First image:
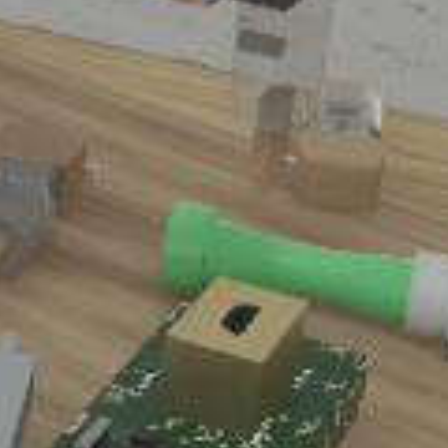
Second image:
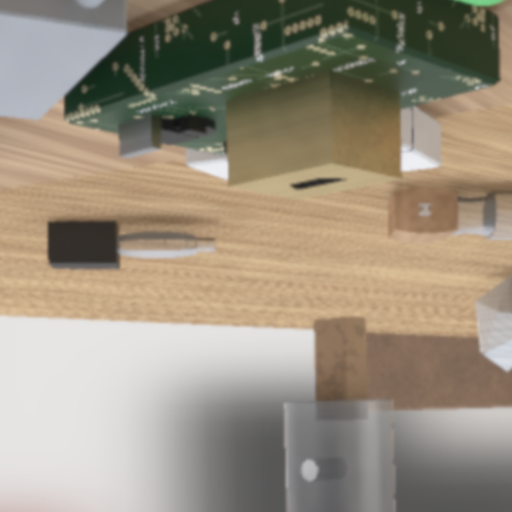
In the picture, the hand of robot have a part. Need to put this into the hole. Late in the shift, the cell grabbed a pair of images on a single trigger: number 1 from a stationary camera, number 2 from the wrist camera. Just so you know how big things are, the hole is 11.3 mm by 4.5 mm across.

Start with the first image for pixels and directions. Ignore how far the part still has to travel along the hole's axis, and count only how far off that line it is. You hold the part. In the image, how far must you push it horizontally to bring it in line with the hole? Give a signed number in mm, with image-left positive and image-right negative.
+1 mm
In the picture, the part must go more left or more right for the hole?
More left
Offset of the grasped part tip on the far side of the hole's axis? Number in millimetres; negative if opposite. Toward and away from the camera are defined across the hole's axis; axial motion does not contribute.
+4
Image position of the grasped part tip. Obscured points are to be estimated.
(263, 185)
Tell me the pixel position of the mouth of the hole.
(239, 317)
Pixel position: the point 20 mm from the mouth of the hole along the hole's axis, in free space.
(253, 209)
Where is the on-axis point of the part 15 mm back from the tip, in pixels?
(274, 100)
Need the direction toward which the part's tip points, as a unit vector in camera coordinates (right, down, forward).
[-0.12, 0.93, 0.34]
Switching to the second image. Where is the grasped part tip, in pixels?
(335, 318)
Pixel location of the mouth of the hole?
(314, 183)
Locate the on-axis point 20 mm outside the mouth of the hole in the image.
(317, 304)
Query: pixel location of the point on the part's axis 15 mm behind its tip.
(337, 412)
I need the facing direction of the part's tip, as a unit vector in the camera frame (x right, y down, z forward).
[-0.03, -1.00, 0.03]
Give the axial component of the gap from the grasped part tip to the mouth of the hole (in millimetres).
23
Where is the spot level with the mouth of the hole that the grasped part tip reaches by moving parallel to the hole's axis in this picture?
(331, 178)
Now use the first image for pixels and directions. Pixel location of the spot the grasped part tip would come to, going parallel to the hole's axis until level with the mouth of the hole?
(246, 307)
